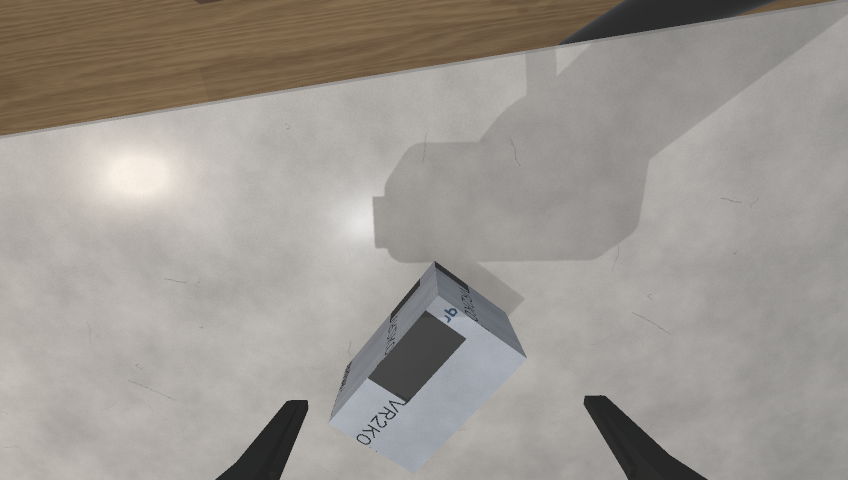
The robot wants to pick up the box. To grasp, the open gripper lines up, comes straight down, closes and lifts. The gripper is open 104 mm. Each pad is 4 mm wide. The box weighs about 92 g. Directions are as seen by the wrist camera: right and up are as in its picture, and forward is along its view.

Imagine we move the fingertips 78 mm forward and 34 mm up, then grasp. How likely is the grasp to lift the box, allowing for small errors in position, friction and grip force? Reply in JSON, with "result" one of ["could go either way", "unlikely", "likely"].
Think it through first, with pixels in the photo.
Open fingertips: (351, 286) and (525, 284)
Their height above the table: 31 mm
Way in: clear.
The fingers overlap it by 23 mm from their tips.
They meet a corner or a slope.
That's too steep for friction to hold.
Answer: {"result": "unlikely"}

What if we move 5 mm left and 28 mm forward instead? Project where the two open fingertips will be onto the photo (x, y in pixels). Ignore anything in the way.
(317, 375) and (545, 371)

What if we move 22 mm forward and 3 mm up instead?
(325, 374) and (560, 370)

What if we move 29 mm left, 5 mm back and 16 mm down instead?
(222, 454) and (508, 449)

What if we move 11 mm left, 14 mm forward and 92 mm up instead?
(293, 167) and (543, 164)
